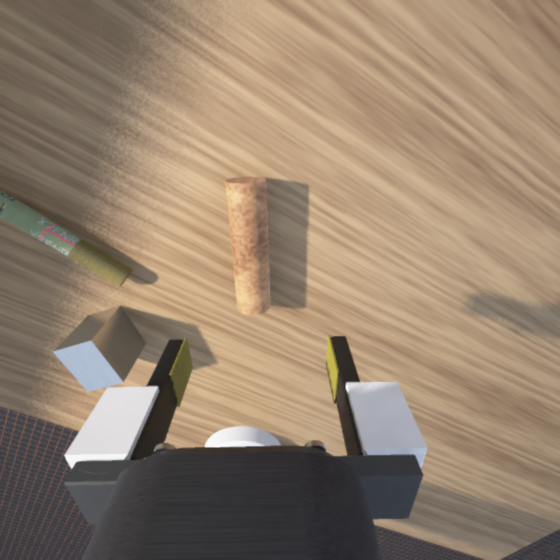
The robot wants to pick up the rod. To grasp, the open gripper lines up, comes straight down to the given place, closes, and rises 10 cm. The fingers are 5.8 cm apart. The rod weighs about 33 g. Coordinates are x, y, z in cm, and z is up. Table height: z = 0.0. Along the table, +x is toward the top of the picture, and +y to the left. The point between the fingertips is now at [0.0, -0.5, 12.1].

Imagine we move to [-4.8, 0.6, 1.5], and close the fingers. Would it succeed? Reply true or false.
true

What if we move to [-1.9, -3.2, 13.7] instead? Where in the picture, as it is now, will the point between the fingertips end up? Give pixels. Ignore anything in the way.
[325, 411]

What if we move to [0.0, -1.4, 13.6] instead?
[279, 377]
